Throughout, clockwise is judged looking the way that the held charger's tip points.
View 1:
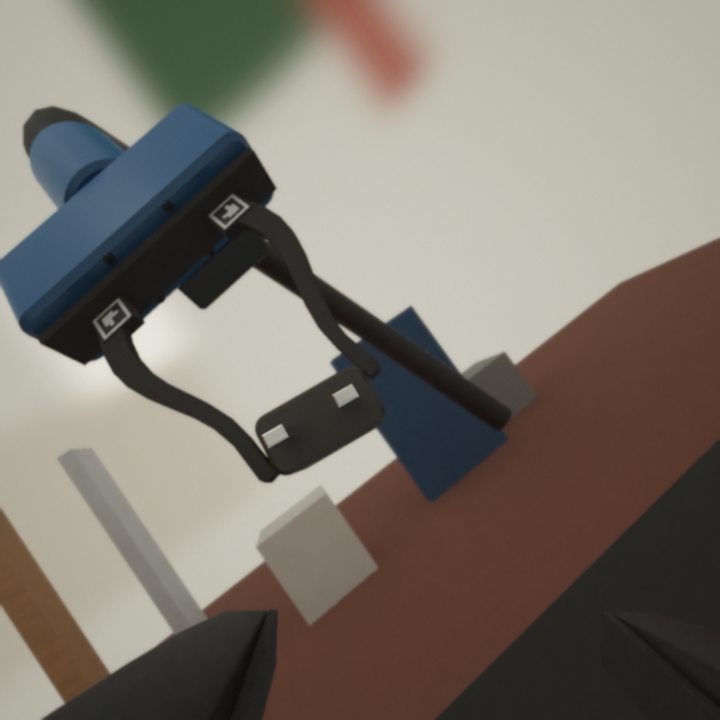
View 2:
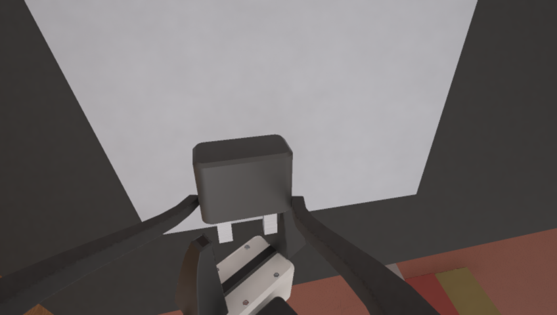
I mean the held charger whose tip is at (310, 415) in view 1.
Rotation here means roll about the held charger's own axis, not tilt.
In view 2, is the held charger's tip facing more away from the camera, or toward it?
away
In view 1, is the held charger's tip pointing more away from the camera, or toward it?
toward
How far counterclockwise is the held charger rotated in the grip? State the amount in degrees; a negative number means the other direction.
16
